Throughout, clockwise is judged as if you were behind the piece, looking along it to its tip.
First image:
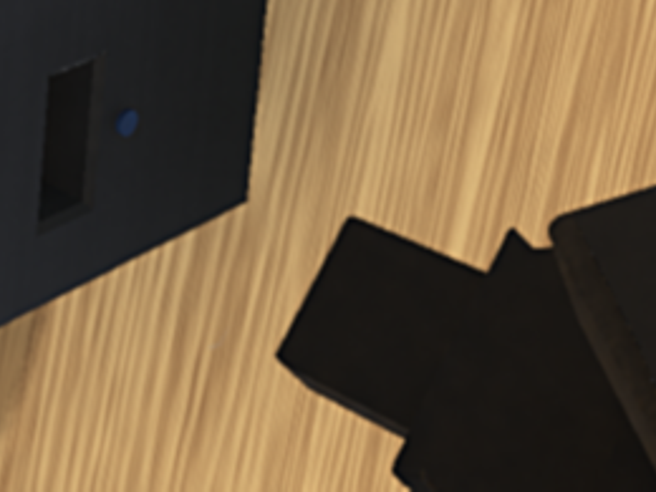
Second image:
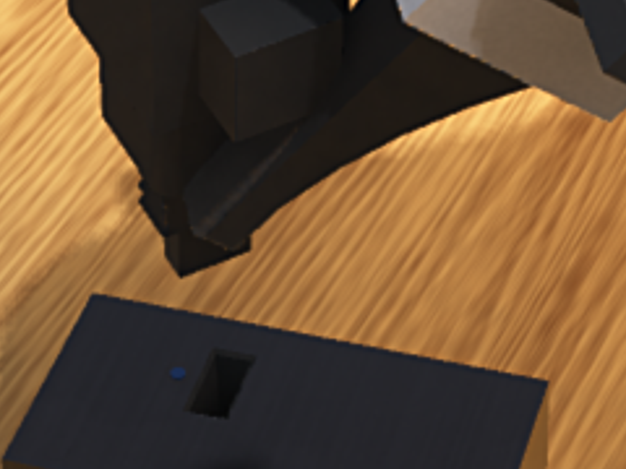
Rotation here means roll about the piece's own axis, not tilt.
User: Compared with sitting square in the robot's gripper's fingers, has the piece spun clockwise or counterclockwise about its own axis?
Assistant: counterclockwise

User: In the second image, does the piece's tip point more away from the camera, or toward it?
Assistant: away

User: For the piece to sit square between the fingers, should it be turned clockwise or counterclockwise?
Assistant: clockwise
